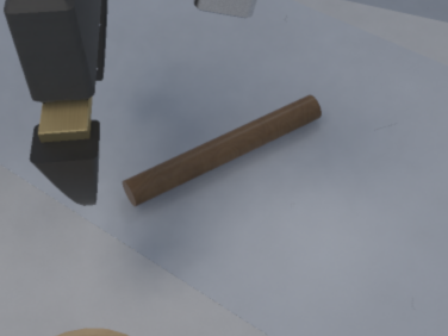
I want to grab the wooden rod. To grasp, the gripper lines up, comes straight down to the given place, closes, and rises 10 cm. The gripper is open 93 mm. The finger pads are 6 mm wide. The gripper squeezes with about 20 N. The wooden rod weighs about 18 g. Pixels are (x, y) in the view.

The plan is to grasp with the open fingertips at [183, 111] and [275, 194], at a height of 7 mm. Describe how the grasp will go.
It's held firmly, and lifts cleanly.
